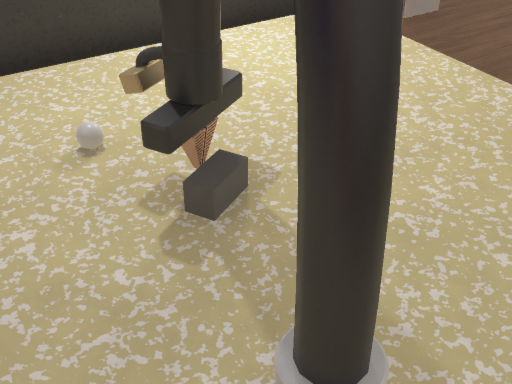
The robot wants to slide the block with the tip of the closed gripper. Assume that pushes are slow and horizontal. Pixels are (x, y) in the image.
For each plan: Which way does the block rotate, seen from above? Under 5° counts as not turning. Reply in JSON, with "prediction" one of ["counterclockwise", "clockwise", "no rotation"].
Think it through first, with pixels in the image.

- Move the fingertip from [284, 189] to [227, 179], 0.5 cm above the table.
Center of mass: [216, 183]
Looking along the push, its line passes 3.2 cm right of the center of mass.
Pushing on the right turns it counterclockwise.
Answer: {"prediction": "counterclockwise"}
